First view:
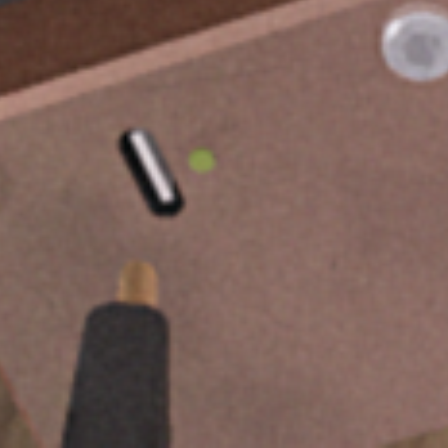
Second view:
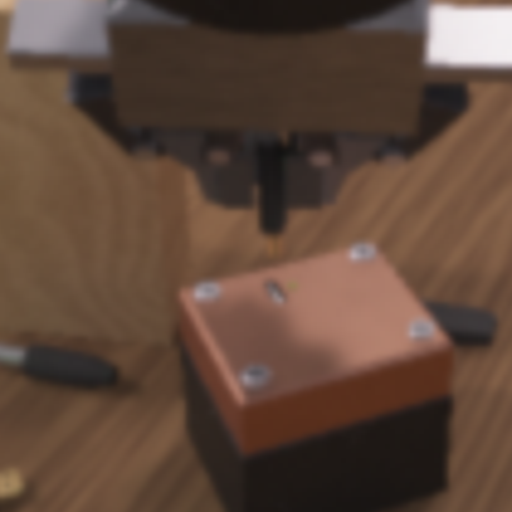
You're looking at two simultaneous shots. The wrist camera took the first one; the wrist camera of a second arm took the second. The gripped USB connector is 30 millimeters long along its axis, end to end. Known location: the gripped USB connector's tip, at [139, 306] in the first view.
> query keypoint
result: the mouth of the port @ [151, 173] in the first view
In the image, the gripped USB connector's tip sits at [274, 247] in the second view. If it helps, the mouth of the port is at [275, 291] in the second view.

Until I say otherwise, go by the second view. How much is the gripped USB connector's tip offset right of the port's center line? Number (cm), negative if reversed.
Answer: +0.02

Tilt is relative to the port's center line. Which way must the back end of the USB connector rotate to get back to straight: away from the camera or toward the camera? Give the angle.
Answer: Toward the camera, 3°

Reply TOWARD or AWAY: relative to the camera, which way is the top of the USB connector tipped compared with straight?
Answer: AWAY

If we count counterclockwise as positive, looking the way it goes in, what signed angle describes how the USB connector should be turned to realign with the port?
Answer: 22°
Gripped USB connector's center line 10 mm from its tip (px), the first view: [123, 413]
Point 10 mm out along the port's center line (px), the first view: [140, 264]
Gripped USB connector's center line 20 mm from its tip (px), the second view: [271, 171]
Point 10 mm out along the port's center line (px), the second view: [274, 256]
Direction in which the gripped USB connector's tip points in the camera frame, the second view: [0.00, 0.86, 0.50]
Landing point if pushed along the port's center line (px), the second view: [276, 293]
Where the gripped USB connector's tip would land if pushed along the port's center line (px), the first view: [153, 183]
